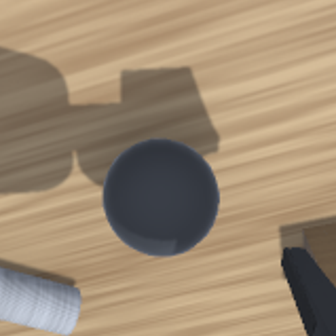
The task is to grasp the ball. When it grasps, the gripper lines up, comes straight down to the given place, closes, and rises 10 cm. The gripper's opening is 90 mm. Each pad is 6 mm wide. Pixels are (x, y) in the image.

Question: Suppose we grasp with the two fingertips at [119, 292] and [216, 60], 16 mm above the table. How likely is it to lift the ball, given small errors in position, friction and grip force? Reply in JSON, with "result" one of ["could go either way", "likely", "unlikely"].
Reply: {"result": "likely"}
